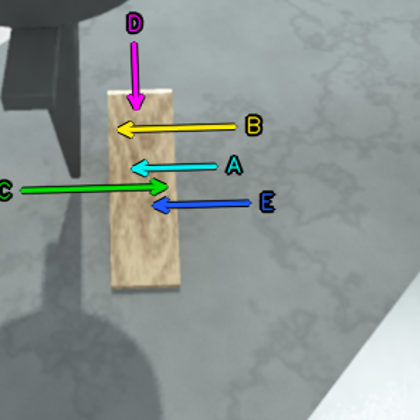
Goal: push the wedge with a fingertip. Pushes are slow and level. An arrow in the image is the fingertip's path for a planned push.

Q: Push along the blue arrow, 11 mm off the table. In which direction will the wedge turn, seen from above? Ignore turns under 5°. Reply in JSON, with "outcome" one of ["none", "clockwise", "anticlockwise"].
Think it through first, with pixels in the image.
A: The push goes from [248, 203] to [155, 205].
In the image, it goes mostly left.
The center of mass is at [142, 173].
The push's line passes below the center of mass.
Pushing left, below the center of mass, turns it clockwise.
Answer: {"outcome": "clockwise"}
